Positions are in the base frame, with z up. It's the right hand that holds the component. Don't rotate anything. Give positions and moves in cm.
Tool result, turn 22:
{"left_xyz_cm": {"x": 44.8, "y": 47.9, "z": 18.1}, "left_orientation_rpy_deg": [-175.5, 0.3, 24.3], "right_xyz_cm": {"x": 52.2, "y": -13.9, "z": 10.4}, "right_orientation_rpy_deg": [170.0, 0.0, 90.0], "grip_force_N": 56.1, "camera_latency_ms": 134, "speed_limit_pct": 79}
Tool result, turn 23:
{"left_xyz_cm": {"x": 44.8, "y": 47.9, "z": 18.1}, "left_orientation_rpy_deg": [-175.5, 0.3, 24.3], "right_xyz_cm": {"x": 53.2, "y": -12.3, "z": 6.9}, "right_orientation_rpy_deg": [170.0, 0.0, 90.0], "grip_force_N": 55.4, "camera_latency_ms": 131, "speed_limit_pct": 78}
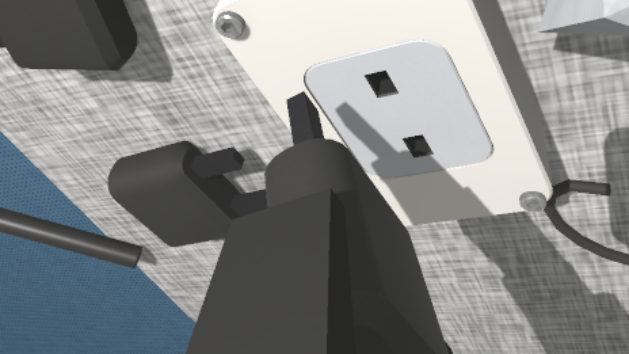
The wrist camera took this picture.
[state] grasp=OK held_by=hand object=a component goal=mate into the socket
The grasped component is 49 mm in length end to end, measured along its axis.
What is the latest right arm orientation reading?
[170.0, 0.0, 90.0]
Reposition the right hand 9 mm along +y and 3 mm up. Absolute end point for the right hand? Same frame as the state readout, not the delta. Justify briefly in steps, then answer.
Now at {"x": 53.2, "y": -12.3, "z": 6.9}
Move by {"x": 0.0, "y": 0.9, "z": 0.3}
x: 53.2 + 0.0 = 53.2
y: -12.3 + 0.9 = -11.4
z: 6.9 + 0.3 = 7.2
So: {"x": 53.2, "y": -11.4, "z": 7.2}
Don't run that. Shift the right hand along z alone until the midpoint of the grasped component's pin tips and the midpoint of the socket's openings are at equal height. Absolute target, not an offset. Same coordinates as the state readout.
{"x": 53.2, "y": -12.3, "z": 5.8}
